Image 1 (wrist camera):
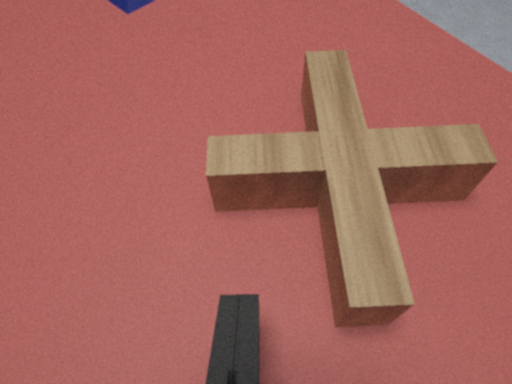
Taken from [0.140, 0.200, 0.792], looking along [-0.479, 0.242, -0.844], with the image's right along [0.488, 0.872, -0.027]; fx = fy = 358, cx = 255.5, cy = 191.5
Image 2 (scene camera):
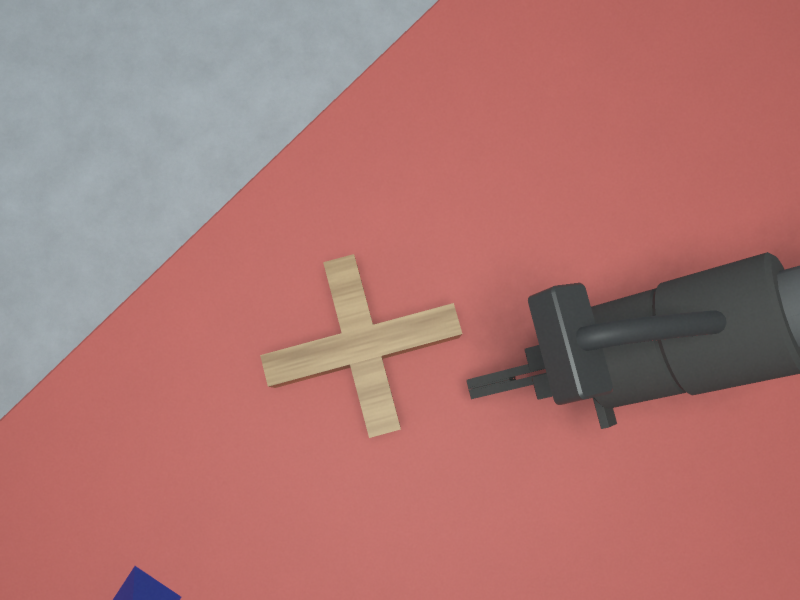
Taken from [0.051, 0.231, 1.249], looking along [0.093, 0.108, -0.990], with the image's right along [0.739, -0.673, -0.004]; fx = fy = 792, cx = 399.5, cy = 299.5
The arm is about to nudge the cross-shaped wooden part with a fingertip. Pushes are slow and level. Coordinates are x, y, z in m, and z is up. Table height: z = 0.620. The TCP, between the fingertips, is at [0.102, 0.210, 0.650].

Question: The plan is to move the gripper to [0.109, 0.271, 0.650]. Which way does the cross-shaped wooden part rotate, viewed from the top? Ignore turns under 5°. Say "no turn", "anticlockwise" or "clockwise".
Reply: anticlockwise
